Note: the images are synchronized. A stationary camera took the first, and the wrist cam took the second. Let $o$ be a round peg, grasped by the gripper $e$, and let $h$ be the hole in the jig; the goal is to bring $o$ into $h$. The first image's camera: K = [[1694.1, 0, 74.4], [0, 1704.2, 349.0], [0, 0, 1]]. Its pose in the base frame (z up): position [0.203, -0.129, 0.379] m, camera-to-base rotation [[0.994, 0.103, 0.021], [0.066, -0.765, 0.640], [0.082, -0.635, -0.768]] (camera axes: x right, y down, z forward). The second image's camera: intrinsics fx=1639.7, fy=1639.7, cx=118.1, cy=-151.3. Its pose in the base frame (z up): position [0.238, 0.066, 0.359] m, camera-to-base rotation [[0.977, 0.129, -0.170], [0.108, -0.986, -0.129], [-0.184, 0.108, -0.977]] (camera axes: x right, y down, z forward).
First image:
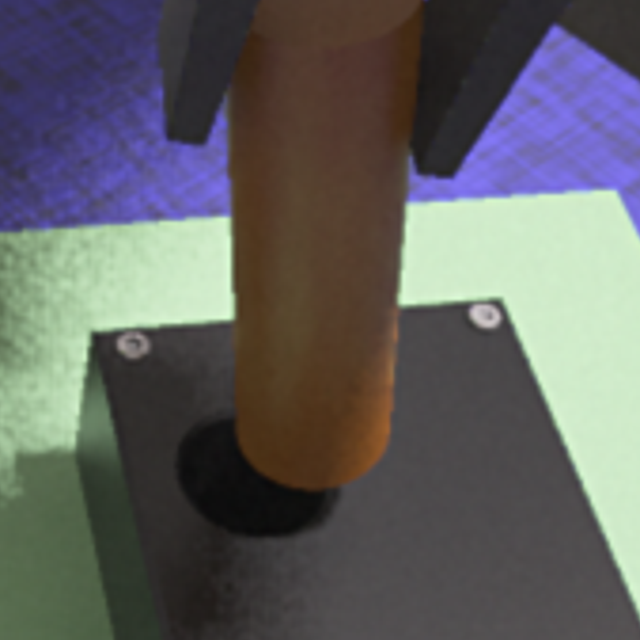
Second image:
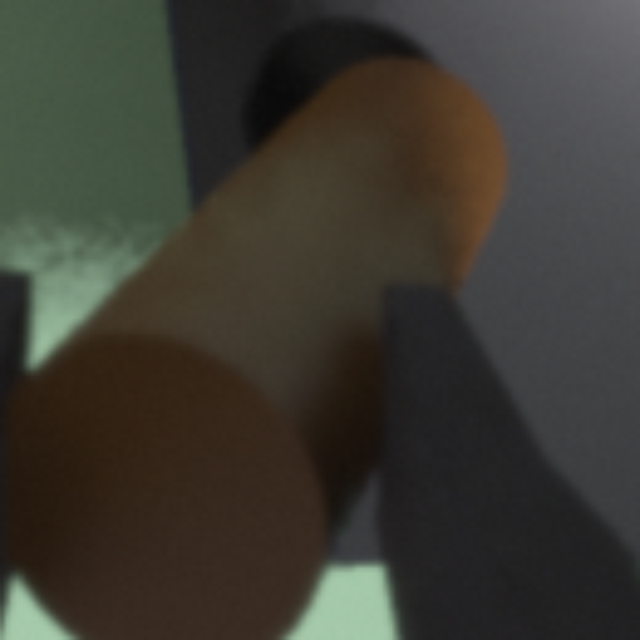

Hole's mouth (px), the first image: (254, 471)
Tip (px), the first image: (312, 426)
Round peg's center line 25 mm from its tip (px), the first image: (315, 308)
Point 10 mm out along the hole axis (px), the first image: (266, 429)
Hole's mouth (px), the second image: (347, 118)
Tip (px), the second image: (401, 159)
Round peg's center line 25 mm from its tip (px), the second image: (347, 234)
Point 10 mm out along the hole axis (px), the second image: (342, 144)
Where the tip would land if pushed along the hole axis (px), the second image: (403, 127)
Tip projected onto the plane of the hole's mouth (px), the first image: (296, 475)
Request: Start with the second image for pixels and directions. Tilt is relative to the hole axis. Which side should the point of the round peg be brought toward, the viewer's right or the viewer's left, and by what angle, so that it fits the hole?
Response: The viewer's left, 10°
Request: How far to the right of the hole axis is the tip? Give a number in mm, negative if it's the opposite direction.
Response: 6.1
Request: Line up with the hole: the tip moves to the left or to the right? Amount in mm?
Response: 6.1 mm left
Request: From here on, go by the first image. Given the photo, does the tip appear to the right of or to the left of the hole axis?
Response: Right
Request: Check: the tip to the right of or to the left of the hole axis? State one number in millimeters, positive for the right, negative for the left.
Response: 6.0
